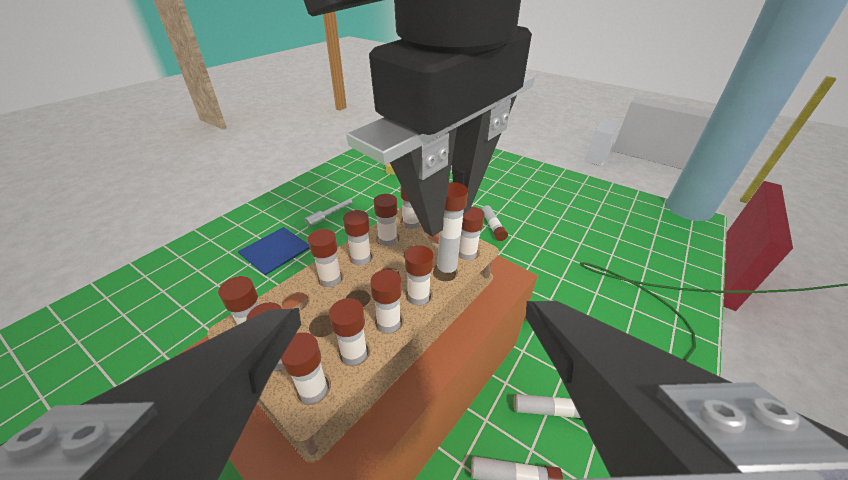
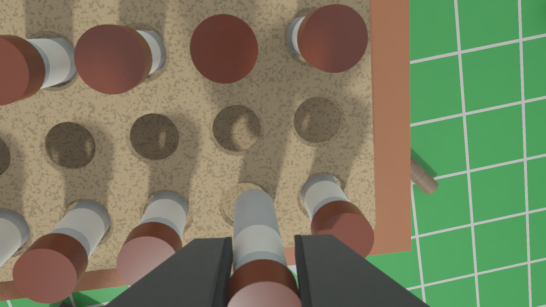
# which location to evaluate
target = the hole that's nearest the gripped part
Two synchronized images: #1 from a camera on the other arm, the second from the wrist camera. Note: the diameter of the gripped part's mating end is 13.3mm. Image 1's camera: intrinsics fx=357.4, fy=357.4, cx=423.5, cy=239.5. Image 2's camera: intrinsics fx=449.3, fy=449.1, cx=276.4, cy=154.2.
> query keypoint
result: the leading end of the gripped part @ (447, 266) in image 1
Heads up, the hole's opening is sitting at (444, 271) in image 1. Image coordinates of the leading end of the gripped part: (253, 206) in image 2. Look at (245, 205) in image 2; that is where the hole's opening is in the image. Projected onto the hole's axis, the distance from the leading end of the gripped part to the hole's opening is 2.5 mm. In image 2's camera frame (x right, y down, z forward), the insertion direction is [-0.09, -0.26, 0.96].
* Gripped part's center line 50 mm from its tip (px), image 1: (452, 203)
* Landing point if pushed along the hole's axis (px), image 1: (446, 269)
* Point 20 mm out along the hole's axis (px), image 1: (446, 248)
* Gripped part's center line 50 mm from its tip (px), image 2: (262, 290)
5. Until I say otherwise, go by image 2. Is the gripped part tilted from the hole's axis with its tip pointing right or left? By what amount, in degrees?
0°
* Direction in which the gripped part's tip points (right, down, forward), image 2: [-0.09, -0.26, 0.96]
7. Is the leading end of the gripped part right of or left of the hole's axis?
Right
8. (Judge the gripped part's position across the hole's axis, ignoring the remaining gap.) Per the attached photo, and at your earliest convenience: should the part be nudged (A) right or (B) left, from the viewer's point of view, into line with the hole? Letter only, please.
B
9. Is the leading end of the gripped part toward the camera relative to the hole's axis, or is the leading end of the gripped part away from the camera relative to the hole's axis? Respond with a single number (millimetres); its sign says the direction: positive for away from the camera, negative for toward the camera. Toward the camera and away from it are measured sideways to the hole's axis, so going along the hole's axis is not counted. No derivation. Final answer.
-0.3
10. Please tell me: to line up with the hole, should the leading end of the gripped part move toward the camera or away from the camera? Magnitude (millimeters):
Away, 0.3 mm
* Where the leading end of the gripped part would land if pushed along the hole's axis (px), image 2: (253, 204)
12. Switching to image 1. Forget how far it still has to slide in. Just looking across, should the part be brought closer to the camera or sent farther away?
closer
